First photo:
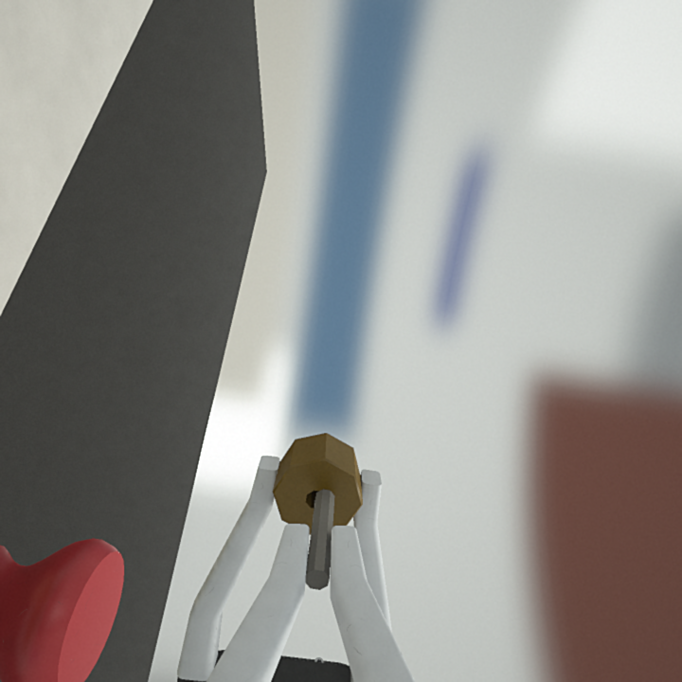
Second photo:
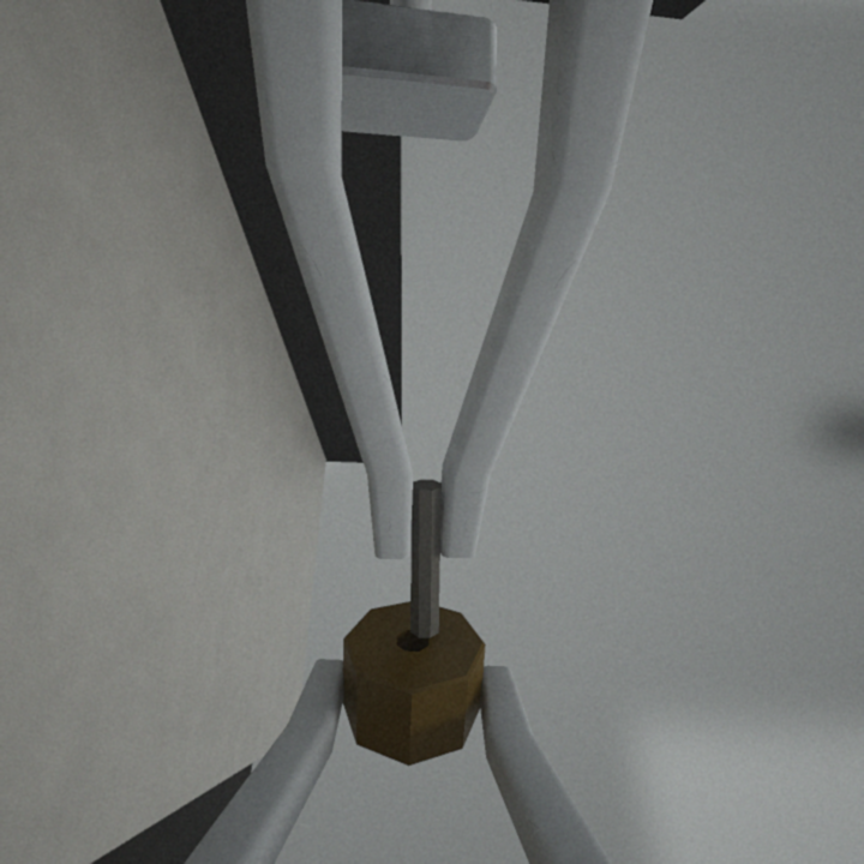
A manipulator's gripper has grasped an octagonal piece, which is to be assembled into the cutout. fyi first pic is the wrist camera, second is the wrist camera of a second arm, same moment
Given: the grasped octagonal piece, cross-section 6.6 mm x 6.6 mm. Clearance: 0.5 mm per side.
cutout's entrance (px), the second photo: [412, 640]
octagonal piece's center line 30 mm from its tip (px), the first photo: [318, 562]
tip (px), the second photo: [424, 628]
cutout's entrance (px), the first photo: [316, 499]
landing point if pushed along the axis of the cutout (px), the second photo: [424, 634]
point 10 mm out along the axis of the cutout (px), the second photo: [414, 603]
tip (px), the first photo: [324, 497]
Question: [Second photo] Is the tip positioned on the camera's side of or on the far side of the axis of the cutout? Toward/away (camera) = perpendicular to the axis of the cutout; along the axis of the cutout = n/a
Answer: far side
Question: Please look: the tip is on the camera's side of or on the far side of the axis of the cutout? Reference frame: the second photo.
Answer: far side
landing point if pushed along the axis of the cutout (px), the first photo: [325, 495]
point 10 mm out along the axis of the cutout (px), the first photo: [315, 518]
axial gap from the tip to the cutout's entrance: 1.5 mm
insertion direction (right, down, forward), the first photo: [-0.01, -0.28, 0.96]
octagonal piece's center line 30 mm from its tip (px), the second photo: [426, 511]
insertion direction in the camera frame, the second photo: [-0.05, 0.96, 0.27]
